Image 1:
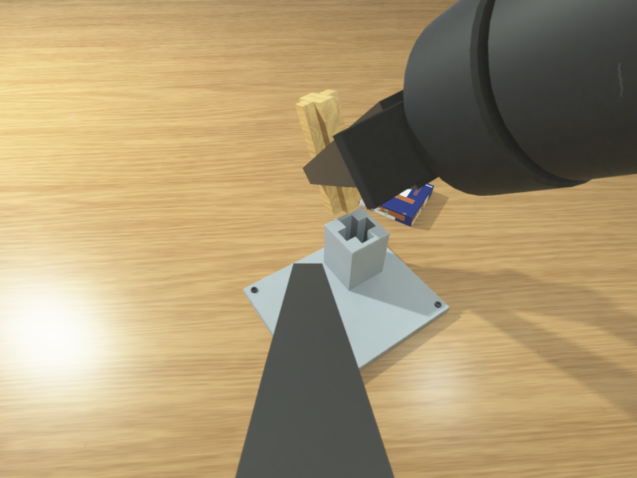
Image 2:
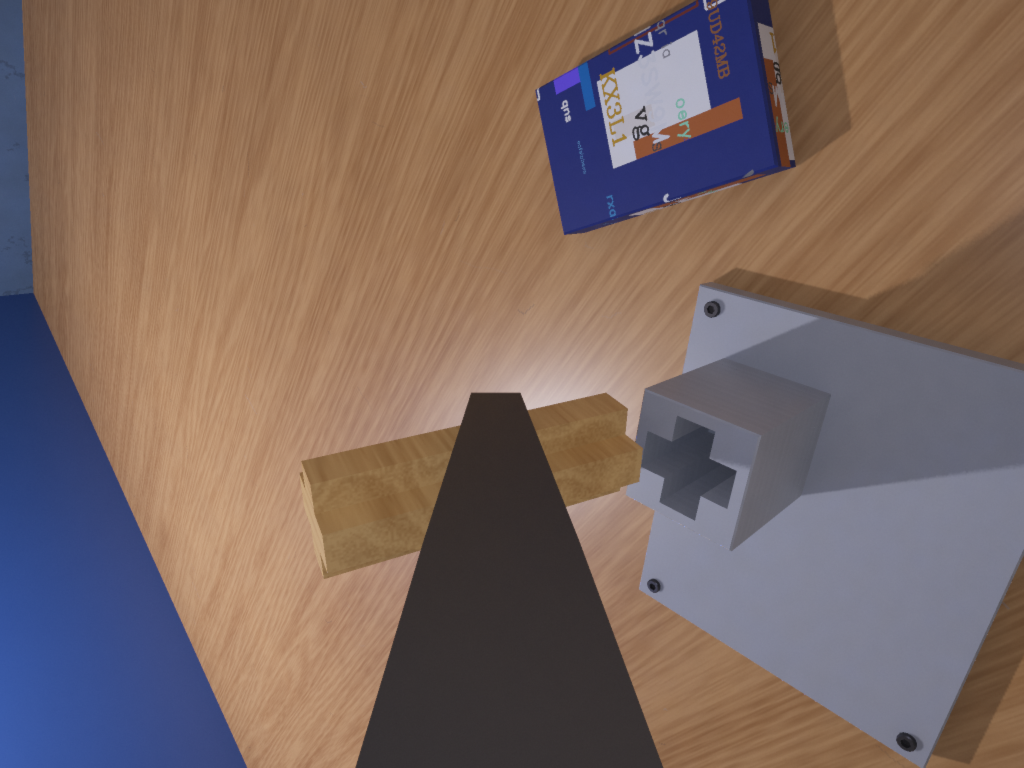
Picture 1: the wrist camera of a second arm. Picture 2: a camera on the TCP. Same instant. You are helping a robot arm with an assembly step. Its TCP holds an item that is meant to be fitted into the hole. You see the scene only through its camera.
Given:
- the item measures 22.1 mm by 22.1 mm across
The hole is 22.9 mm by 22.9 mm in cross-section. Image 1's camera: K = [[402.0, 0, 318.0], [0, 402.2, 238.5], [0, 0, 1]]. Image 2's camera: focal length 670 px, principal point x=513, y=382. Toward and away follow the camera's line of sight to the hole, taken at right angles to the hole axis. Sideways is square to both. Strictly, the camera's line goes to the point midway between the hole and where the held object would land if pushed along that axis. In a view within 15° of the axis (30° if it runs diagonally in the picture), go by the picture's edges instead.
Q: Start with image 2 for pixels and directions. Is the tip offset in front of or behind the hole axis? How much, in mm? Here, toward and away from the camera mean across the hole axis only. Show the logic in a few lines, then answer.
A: Image 2: tip at x=613, y=442, hole at x=686, y=468
Image 1: tip at x=344, y=205, hole at x=356, y=228
Let g be the gap along the axis, d the offset away from image 2's camera, and s the offset downward in image 2
s ≈ -12.9 mm
In image 2 it looks 11.2 mm out along the axis: 0.6 g + 0.8 d + 0.05 s = 11.2
In image 1 it looks -9.6 mm across the axis (right is positive): -1.0 d - 0.04 s = -9.6
Solving: g = 6.3 mm, d = 10.1 mm
Final answer: behind, 10.1 mm

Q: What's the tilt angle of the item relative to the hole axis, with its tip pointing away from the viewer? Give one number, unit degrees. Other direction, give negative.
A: -17

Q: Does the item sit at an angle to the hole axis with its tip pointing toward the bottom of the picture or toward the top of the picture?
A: down
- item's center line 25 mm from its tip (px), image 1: x=334, y=170
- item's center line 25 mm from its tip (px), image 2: x=517, y=467
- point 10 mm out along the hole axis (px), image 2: x=661, y=482
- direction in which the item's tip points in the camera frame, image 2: [0.90, -0.18, 0.40]
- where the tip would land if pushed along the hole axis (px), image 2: x=629, y=434
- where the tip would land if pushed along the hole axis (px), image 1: x=343, y=212

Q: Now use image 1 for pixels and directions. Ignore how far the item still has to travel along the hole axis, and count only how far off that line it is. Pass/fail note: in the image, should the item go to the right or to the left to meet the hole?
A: To the right

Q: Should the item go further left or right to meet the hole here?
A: right
